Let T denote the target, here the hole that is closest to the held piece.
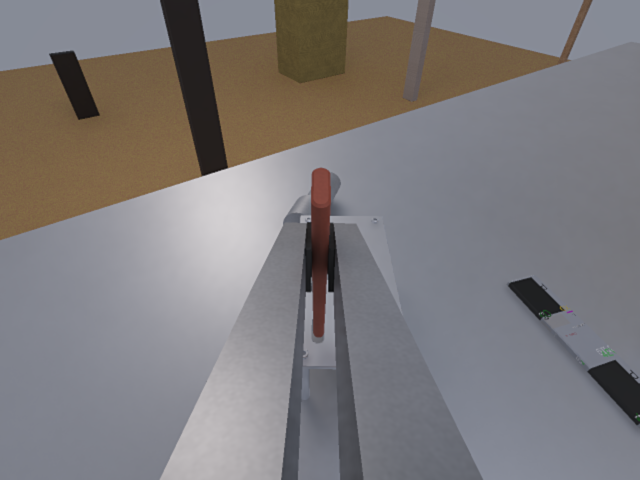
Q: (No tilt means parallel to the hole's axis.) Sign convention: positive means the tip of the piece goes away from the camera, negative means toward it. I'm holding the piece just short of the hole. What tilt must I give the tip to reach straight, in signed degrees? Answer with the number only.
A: -13
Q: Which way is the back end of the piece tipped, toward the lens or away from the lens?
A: Toward the lens
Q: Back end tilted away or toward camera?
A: toward
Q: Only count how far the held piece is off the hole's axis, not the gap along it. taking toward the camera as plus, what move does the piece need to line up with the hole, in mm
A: -3 mm
